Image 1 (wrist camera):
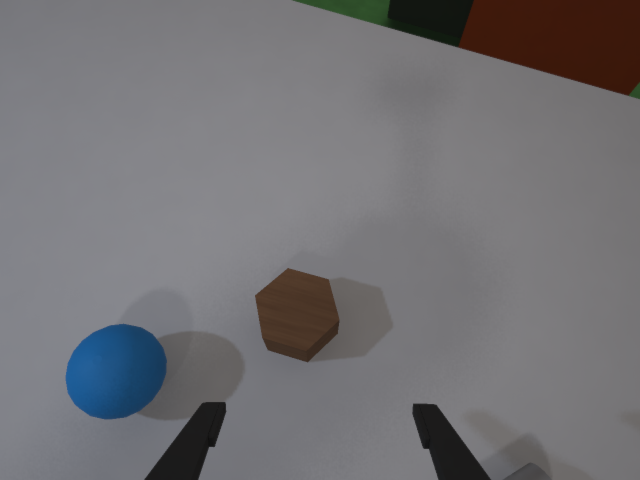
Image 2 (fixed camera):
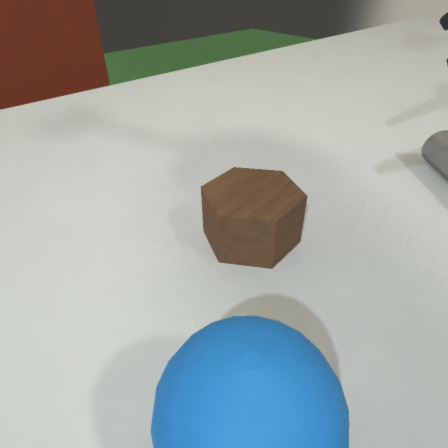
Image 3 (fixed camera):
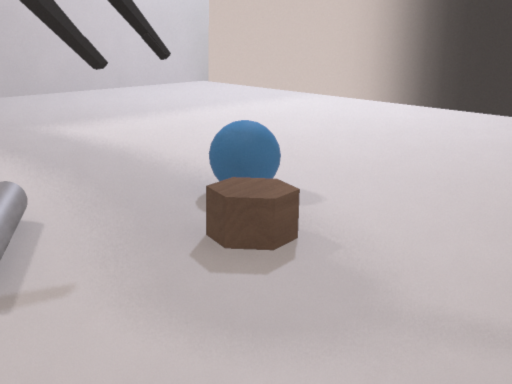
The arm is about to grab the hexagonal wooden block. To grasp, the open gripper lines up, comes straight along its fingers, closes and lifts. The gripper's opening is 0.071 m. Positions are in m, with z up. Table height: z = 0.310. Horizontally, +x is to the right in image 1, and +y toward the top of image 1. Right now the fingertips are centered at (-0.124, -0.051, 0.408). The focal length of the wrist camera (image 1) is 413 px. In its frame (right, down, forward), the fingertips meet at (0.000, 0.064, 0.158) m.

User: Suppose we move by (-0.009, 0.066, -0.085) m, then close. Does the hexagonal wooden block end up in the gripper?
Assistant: Yes.

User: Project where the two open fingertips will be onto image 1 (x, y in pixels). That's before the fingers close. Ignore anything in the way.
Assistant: (249, 313) and (360, 314)

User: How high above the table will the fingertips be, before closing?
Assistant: 0.013 m
